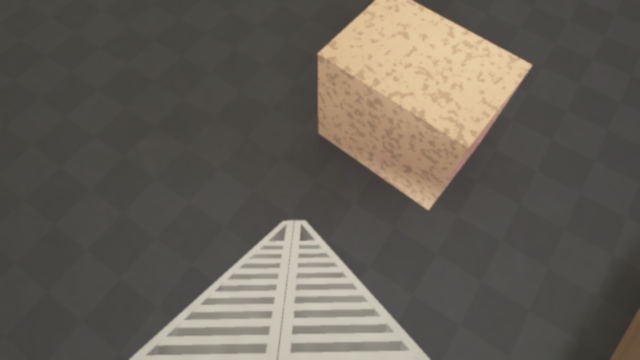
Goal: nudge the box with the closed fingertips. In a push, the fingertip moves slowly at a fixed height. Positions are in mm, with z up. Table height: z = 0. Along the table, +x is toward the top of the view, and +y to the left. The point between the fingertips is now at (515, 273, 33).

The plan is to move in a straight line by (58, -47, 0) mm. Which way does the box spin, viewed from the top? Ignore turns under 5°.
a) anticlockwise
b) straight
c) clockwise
b

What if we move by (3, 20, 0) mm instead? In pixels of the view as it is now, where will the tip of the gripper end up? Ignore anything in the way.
(239, 222)

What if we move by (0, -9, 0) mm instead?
(319, 230)

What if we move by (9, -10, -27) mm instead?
(321, 229)

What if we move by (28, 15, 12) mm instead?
(254, 143)

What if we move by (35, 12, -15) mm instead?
(270, 164)

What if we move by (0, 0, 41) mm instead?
(285, 179)

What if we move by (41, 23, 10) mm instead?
(235, 117)
